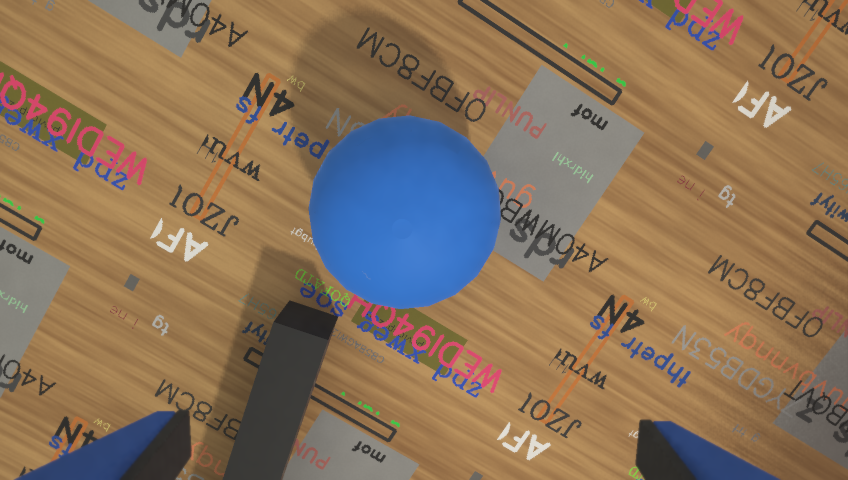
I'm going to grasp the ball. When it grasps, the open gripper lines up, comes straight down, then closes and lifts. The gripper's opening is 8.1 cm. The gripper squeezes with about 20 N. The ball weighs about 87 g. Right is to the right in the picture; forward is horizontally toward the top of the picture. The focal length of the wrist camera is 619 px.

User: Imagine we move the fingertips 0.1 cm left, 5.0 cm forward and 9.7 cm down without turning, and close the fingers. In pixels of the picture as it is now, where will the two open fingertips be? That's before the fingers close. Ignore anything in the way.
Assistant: (289, 140) and (541, 146)

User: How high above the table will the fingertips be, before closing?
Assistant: 4.2 cm

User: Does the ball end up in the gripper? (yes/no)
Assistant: no
